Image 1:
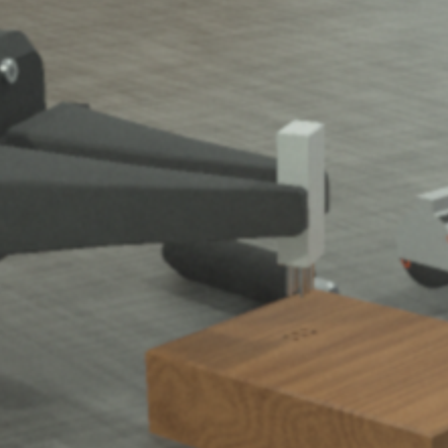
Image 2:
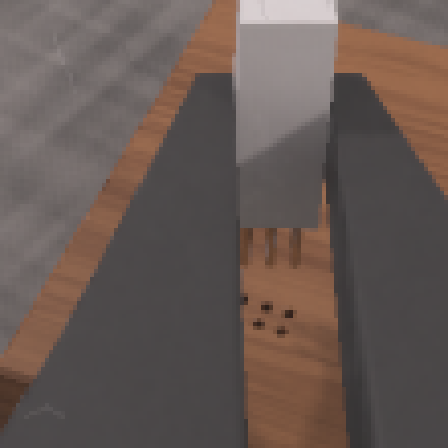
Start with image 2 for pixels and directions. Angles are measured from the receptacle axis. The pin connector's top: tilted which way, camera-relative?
Away from the camera.
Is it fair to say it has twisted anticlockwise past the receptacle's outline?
Yes
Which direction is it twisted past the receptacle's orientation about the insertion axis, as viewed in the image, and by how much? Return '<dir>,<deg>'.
counterclockwise,21.3
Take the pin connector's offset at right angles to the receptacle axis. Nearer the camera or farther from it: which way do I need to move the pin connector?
Nearer the camera.
